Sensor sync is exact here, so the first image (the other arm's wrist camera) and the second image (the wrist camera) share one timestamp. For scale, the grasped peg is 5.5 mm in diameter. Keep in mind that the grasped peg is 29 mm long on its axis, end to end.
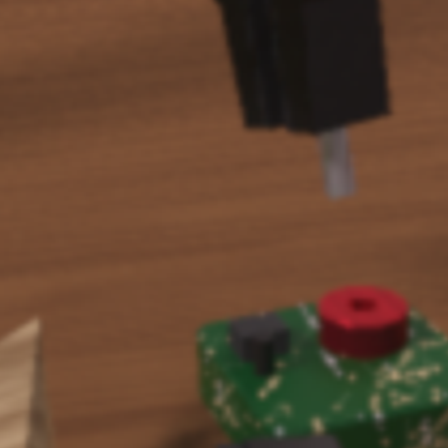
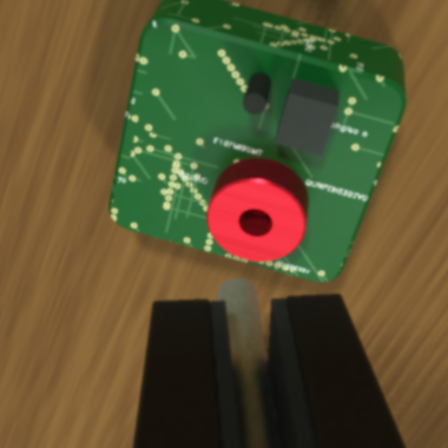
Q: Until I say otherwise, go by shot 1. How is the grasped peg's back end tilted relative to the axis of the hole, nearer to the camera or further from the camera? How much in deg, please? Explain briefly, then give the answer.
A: Tip at (341, 193)
10 mm back along its center line: (332, 139)
If it were straight, that would be at (340, 141)
The difference has a component of 3.4 px further from the camera
At about 1.94 px/mm, that's 3.4 / 1.94 = 1.8 mm
Its back end leans asin(1.8 / 10) = 10° that way, so its tip points nearer to the camera
Final answer: 10° further
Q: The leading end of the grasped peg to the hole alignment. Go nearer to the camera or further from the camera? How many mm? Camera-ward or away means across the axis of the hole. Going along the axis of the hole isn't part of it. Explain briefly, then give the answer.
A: Shot 1: tip at (341, 193), hole at (362, 304)
Shot 2: tip at (236, 293), hole at (255, 222)
Let g be the gap along the axis, d the offset away from shot 1's camera, and s the offset to the right in shot 1
s ≈ -3.7 mm
In shot 1 it looks 19.7 mm out along the axis: 0.89 g + 0.45 d = 19.7
In shot 2 it looks -0.5 mm across the axis (right is positive): 0.88 d - 0.48 s = -0.5
Solving: g = 23.4 mm, d = -2.6 mm
Final answer: 2.6 mm further
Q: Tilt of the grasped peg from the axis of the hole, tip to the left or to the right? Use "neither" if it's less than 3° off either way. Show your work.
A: Tip at (341, 193)
10 mm back along its center line: (332, 139)
If it were straight, that would be at (340, 141)
The difference has a component of 8.0 px to the left
At about 5.72 px/mm, that's 8.0 / 5.72 = 1.4 mm
Its back end leans asin(1.4 / 10) = 8° that way, so its tip points to the right
Final answer: right
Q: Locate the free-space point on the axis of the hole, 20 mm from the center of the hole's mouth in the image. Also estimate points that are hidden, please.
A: (362, 205)
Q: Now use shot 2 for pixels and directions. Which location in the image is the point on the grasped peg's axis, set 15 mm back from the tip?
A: (246, 372)
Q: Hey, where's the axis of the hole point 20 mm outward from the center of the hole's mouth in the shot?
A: (238, 302)
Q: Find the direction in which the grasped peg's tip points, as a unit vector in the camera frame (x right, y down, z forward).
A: [-0.07, -0.49, 0.87]
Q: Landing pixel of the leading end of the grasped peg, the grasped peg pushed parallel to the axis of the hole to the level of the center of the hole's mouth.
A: (256, 200)
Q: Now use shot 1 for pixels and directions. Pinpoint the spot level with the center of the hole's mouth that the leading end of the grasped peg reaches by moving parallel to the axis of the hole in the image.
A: (342, 310)
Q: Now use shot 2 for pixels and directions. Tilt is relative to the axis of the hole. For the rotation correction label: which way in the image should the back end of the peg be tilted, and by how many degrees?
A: Left, 13°
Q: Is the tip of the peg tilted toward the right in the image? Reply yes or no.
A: no
